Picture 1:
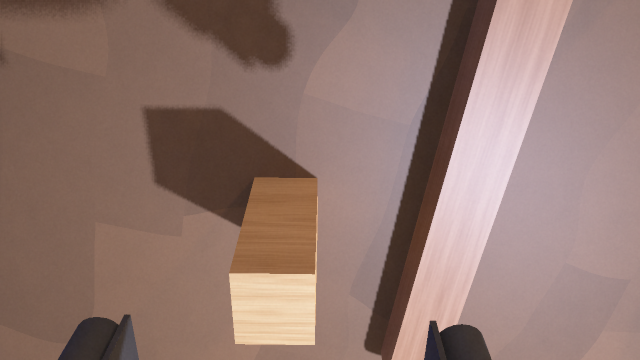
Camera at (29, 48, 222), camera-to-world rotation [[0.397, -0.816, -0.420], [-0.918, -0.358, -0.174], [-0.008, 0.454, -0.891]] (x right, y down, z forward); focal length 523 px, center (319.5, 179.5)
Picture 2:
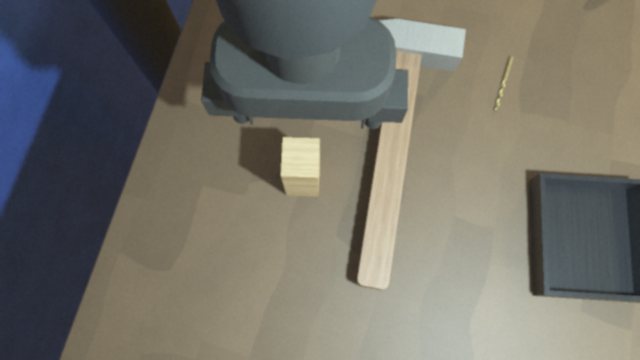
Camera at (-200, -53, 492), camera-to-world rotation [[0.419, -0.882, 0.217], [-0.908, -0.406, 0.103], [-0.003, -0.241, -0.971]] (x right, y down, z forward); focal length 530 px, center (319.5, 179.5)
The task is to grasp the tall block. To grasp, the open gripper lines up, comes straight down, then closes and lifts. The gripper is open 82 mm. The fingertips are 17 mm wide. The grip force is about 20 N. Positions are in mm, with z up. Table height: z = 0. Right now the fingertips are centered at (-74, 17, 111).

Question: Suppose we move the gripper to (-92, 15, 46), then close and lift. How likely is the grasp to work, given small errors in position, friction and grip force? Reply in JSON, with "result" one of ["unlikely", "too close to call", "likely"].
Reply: {"result": "likely"}
